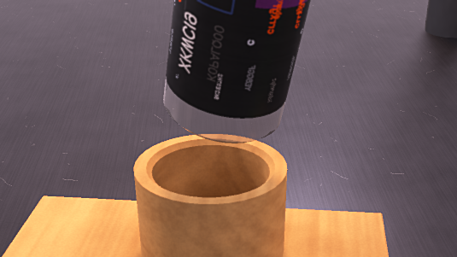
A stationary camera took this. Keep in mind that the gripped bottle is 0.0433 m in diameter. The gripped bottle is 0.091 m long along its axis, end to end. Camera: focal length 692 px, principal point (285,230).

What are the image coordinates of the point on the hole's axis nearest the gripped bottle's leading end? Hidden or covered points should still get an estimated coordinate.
(209,108)
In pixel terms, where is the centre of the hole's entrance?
(211,165)
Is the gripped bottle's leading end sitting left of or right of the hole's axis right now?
right
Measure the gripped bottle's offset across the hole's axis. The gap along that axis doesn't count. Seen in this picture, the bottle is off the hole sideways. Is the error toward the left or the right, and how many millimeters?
Toward the right, 4.6 mm
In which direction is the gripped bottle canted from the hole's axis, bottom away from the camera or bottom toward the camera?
away
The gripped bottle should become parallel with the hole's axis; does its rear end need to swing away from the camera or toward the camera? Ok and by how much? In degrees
away, 11°
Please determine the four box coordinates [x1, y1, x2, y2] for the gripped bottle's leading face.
[168, 81, 274, 143]
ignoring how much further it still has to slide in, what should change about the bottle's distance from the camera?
make it farther
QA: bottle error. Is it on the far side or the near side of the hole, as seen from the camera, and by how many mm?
Near side, 2.2 mm
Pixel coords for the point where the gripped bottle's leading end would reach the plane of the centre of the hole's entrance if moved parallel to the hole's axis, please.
(223,168)
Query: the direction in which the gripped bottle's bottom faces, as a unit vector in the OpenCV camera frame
[-0.21, 0.72, 0.66]
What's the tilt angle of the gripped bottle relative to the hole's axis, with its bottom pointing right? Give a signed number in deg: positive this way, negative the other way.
-9
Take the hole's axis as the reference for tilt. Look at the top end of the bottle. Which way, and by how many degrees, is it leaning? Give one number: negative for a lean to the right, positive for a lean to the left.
-9°
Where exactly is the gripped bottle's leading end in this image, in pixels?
(222,111)
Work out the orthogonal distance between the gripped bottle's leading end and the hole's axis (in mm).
5.1 mm
